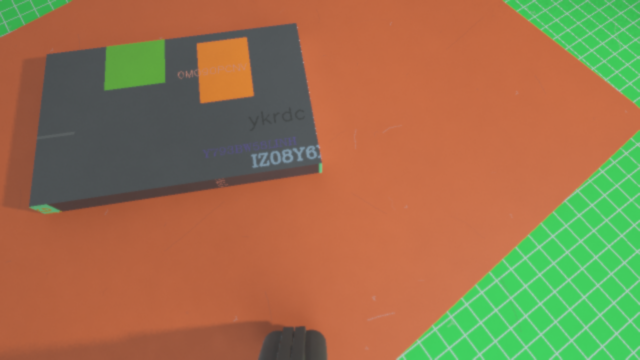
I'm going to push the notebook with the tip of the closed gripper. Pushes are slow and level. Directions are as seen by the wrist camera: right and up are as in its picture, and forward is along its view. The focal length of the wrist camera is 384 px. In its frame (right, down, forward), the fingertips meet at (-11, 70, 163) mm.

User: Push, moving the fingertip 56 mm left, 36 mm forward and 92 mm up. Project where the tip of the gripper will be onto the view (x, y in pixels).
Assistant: (192, 138)

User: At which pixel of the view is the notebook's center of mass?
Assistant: (180, 111)

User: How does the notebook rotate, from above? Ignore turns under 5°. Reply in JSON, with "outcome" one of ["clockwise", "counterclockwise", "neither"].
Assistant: {"outcome": "neither"}
